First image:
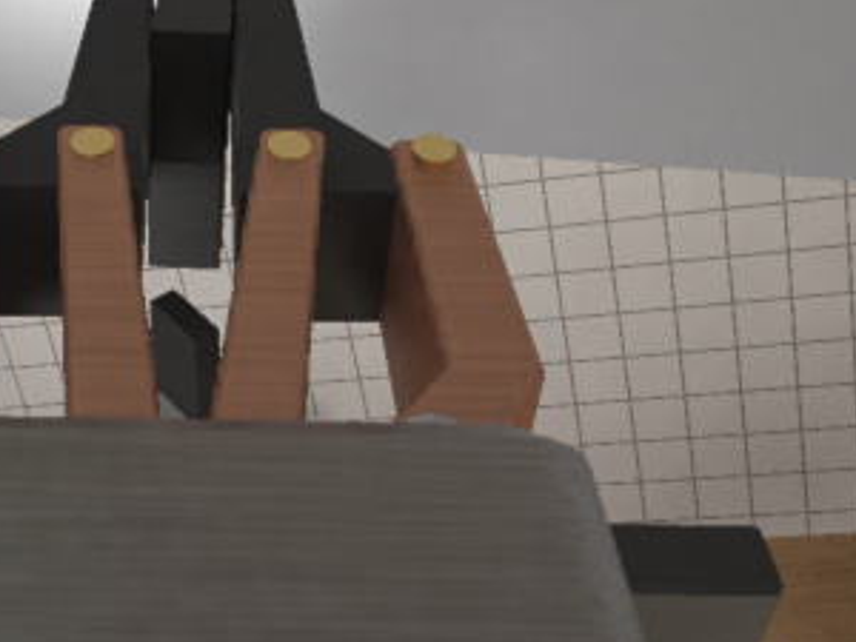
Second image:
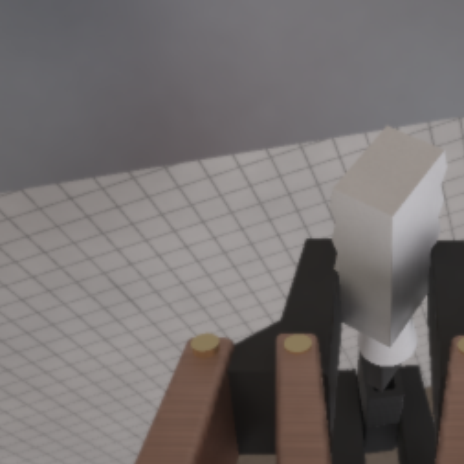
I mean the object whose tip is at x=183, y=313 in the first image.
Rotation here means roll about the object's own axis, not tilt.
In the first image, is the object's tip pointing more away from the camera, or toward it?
Toward

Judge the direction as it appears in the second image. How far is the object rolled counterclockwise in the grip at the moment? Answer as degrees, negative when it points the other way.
-31

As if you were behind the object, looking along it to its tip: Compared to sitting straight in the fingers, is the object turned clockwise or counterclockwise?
Clockwise

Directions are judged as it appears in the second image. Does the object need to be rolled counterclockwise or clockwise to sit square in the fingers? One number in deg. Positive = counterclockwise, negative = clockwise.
31
